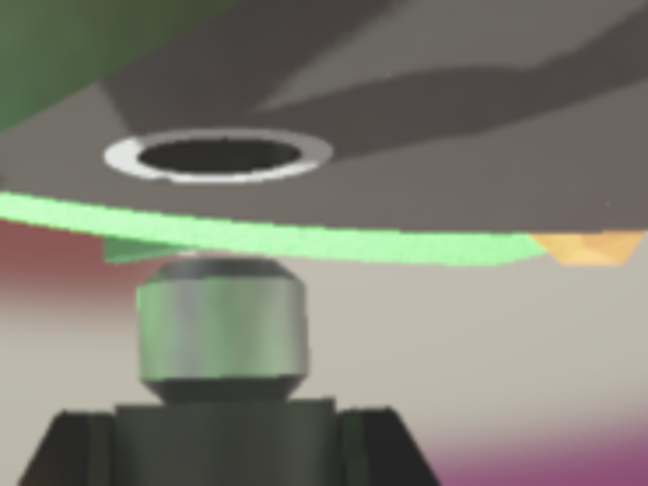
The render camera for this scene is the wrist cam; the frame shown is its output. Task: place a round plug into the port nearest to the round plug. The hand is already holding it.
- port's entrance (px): (219,157)
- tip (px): (220,264)
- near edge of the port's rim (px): (218,136)
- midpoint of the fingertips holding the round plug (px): (226,423)
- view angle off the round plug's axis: 82 degrees
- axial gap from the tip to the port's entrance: 11.2 mm
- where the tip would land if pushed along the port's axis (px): (218,157)
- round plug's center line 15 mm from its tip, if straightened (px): (223,413)
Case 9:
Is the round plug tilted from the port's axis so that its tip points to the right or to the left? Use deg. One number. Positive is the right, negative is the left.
-1
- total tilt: 1 degree
